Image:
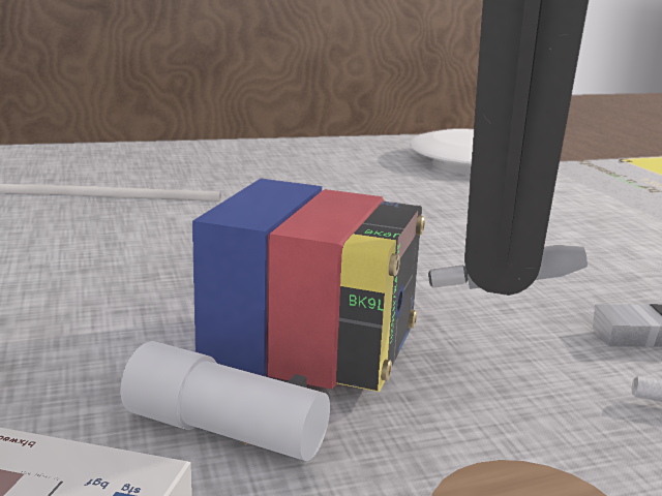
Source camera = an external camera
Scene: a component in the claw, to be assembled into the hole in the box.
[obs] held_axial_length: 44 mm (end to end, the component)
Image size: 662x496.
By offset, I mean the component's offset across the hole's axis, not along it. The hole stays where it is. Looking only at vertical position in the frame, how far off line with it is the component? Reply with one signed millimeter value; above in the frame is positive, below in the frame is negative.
+8 mm

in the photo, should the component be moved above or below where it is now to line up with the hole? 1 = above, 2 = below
2

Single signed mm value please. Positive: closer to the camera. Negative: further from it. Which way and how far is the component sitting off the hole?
6

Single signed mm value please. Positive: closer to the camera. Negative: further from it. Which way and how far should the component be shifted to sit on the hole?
-6

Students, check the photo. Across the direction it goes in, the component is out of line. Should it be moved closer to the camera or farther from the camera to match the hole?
Farther

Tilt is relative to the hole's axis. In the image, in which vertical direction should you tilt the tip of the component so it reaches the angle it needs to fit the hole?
Up

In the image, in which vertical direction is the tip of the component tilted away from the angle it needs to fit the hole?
Down

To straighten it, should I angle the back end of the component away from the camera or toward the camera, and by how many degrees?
Toward the camera, 5 degrees
